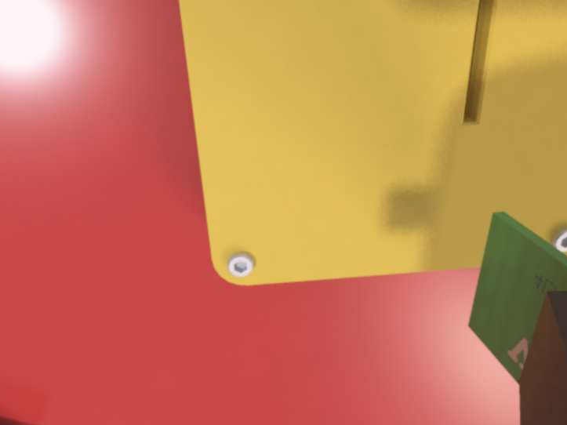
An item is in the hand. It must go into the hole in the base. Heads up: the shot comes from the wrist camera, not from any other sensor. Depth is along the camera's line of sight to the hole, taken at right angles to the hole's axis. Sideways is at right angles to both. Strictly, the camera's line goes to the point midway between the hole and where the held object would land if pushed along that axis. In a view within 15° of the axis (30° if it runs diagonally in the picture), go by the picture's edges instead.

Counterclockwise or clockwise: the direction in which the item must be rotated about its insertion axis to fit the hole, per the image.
counterclockwise
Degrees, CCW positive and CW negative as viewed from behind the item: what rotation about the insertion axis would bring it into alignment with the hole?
2.4°
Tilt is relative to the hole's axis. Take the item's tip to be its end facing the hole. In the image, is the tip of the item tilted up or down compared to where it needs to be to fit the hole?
down
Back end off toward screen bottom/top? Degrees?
Toward screen top, 4.9°
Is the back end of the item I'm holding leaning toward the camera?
No.
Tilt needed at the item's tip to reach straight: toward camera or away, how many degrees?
Away, 6.1°
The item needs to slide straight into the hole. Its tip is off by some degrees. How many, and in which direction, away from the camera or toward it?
6.1 degrees, toward the camera.
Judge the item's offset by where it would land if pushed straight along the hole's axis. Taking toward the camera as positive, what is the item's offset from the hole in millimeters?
-23 mm
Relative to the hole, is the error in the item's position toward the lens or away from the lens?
Away from the lens
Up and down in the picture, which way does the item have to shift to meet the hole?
Up
